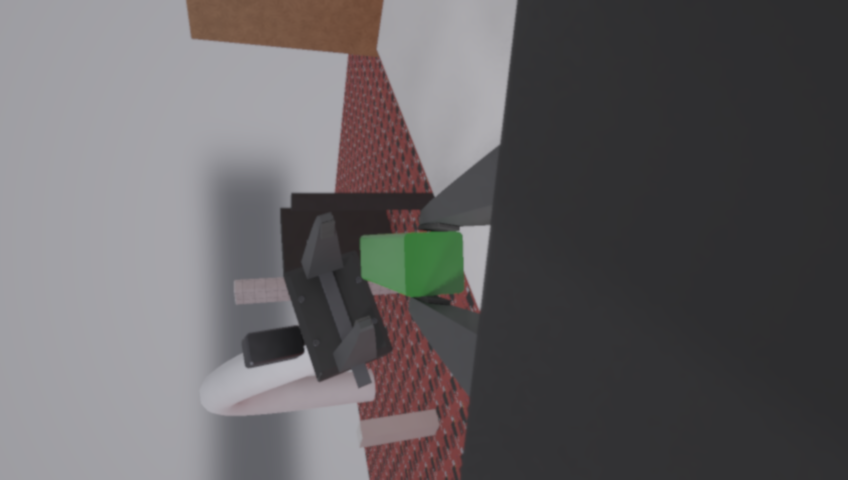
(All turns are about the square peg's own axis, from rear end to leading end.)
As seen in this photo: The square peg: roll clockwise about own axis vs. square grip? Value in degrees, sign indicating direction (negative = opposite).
-9.4
